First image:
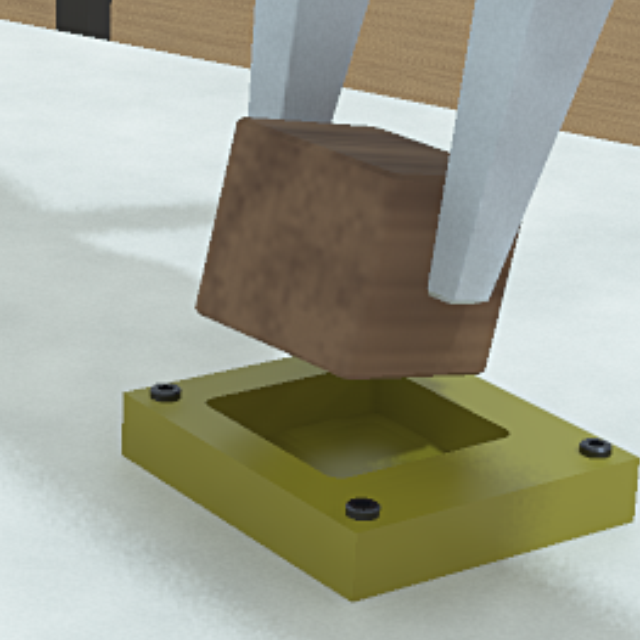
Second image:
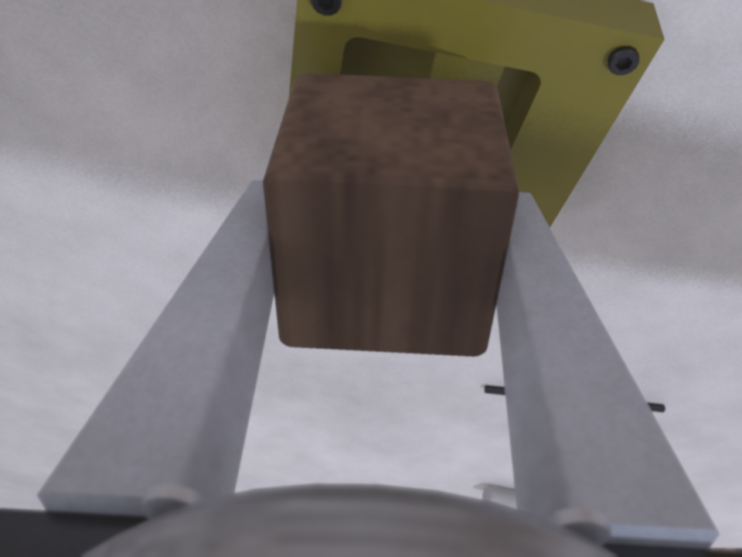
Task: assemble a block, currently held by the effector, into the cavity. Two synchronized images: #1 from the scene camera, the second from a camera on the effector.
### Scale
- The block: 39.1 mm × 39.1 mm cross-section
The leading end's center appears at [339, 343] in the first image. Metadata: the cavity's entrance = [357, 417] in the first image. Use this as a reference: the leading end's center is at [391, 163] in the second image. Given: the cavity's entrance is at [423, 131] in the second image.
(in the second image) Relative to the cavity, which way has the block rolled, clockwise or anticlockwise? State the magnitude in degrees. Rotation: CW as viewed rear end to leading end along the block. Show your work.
Across its leading end, its midline runs from [303, 159] to [480, 167]
Matched to the cavity, that would run from [303, 147] to [477, 179]
So it's rolled about 9° anticlockwise
So: 9° anticlockwise
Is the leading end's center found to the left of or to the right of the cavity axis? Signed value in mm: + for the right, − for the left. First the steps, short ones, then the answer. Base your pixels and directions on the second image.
Leading end at [391, 163], cavity at [423, 131]
Gap along the axis ≈ 11.9 mm
Pushed straight in, it lands at [395, 126]
Its miss has a component of 28.7 px to the left
Scale that way ≈ 4.53 px/mm
Offset = 28.7 / 4.53 = 6.3 mm
So: -6.3
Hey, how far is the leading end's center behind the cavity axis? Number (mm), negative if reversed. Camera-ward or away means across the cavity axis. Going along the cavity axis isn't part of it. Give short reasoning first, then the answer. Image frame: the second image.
The second image: leading end at [391, 163], cavity at [423, 131]
The first image: leading end at [339, 343], cavity at [357, 417]
Let g be the gap along the axis, d the offset away from the second image's camera, and s the offset to the right in the second image
s ≈ -6.3 mm
In the second image it looks 6.8 mm out along the axis: 0.66 g + 0.75 d + 0.02 s = 6.8
In the first image it looks 12.9 mm out along the axis: 0.93 g - 0.28 d - 0.25 s = 12.9
Solving: g = 11.8 mm, d = -1.2 mm
So: -1.2
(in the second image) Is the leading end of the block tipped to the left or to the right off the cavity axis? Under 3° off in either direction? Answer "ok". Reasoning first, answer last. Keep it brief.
Leading end at [391, 163]
30 mm back along its center line: [387, 254]
If it were straight, that would be at [380, 278]
The difference has a component of 5.0 px to the right
At about 5.58 px/mm, that's 5.0 / 5.58 = 0.9 mm
Its rear end leans asin(0.9 / 30) = 2° that way, so its leading end points to the left
So: ok
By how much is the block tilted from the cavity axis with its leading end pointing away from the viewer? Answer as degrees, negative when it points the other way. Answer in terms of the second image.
12
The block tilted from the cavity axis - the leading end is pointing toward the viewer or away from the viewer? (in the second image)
Away
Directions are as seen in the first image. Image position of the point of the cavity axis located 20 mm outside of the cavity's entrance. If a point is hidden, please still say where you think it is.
[363, 312]
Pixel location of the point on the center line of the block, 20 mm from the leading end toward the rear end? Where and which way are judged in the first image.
[364, 236]
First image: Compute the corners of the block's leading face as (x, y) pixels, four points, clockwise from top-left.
[195, 312], [333, 311], [482, 374], [346, 379]
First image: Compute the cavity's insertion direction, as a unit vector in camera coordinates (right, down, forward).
[-0.05, 0.96, 0.28]
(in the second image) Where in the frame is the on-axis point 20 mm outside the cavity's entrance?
[419, 197]
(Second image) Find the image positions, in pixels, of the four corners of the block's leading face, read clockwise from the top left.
[298, 75], [493, 83], [469, 238], [306, 230]
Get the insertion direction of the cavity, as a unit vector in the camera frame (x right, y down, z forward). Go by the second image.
[0.08, -0.80, 0.59]
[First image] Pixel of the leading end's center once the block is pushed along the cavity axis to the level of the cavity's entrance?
[335, 405]
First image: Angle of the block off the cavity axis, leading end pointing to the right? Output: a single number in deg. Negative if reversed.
-9
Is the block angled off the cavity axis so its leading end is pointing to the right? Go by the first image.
No
